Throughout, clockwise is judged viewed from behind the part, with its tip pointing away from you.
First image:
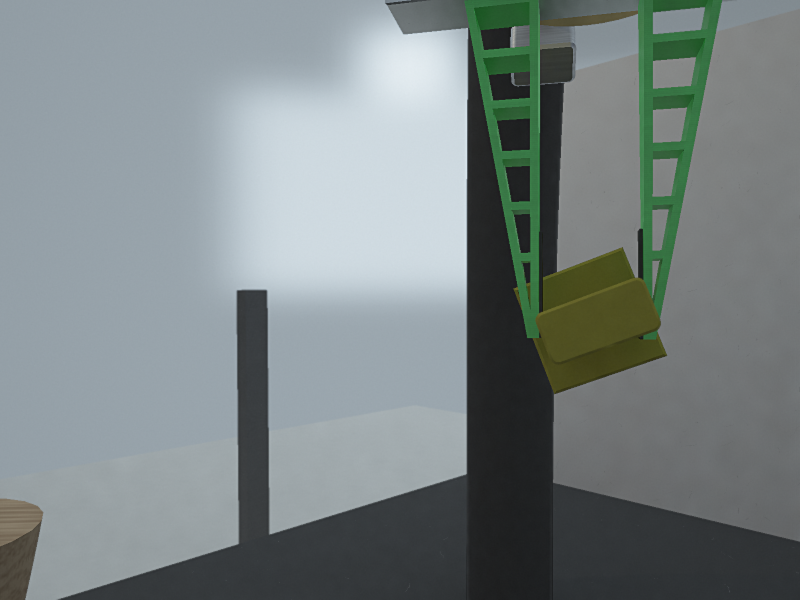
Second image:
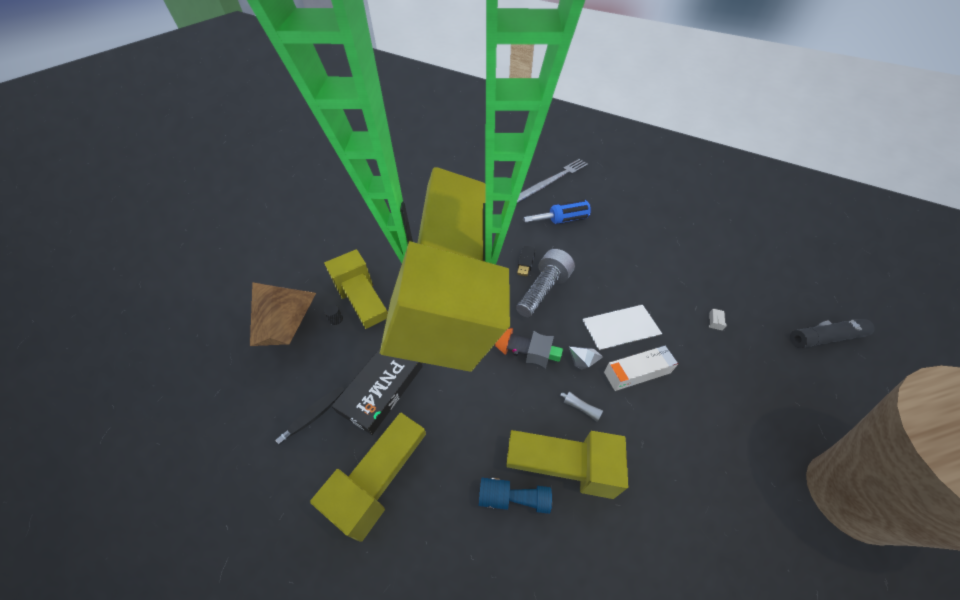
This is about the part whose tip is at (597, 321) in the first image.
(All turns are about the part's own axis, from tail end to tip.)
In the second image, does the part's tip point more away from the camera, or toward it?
Away
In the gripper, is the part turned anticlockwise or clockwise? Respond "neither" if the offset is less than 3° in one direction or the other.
Clockwise
